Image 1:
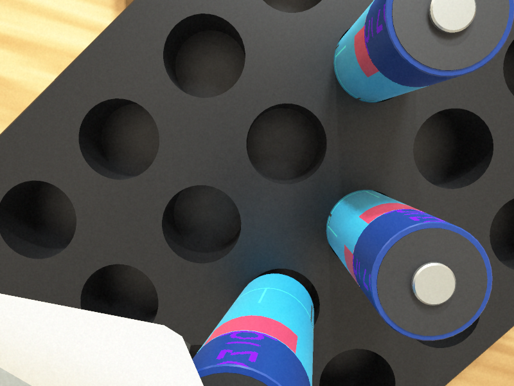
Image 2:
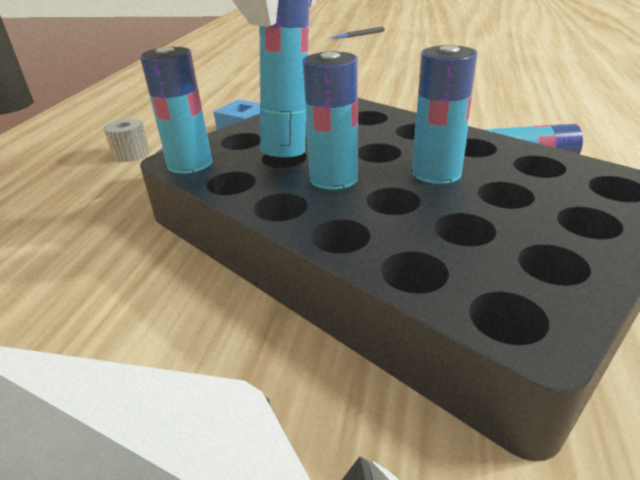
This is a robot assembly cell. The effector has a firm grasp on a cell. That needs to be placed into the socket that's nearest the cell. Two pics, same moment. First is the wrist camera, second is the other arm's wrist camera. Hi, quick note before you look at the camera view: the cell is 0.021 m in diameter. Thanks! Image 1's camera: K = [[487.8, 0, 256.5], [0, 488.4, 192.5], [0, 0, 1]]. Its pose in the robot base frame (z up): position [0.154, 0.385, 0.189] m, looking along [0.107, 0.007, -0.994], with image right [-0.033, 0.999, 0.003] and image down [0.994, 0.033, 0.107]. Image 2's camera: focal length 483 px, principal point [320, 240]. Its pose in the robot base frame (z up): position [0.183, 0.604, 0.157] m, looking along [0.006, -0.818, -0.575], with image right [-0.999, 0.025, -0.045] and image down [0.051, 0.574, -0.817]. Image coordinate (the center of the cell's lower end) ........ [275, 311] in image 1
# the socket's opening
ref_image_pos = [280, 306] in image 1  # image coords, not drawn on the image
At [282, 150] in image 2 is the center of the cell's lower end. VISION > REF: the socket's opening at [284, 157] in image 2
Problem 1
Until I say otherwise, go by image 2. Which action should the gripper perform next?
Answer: Swing the cell's back end 6° left and 7° to the near side, pivoting on its tip. Move the cell 2 mm to the near side. Then push it straight in.
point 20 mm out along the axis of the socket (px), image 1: [285, 335]
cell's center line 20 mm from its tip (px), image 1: [268, 333]
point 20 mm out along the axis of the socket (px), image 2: [280, 117]
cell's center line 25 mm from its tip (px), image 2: [283, 96]
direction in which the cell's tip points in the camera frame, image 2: [-0.05, 0.89, 0.46]
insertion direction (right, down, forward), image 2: [0.04, 0.82, 0.57]
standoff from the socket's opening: 3 mm
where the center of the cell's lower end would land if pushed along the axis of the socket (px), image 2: [283, 156]
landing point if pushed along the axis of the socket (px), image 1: [275, 308]
